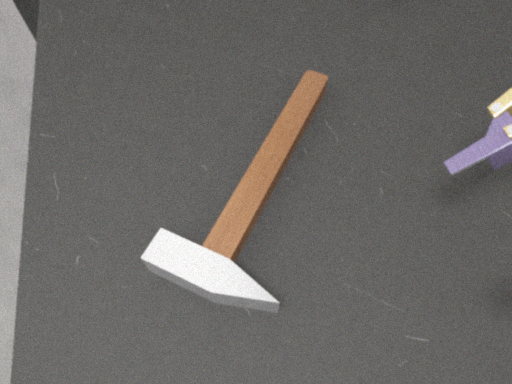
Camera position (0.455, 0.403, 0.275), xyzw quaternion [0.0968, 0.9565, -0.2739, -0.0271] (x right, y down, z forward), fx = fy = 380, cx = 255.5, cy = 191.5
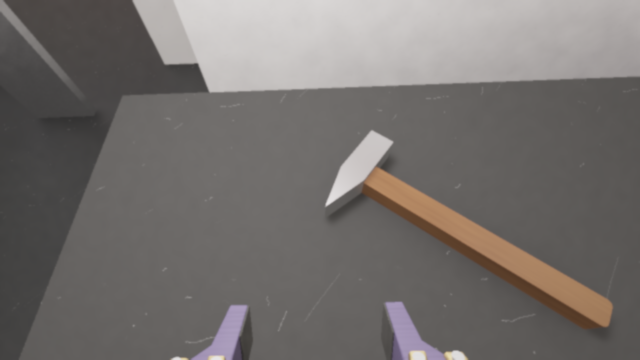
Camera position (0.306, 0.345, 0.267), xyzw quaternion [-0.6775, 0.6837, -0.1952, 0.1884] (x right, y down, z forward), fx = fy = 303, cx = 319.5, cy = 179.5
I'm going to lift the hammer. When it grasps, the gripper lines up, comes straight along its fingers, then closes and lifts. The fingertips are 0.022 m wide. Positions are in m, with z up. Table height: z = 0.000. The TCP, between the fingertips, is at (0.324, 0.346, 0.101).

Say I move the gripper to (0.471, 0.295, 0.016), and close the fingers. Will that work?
No

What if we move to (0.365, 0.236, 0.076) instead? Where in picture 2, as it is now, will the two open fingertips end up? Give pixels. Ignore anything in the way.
(436, 255) and (536, 253)

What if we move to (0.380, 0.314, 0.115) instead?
(315, 208) and (431, 207)

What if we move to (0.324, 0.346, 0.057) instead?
(264, 331) and (369, 329)

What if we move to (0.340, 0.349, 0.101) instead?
(247, 290) and (371, 288)

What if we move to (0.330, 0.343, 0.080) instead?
(264, 317) and (379, 315)

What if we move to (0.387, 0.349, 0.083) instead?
(261, 222) and (360, 220)

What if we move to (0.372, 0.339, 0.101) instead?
(272, 233) and (384, 231)

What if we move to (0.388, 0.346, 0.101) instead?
(262, 208) and (369, 206)
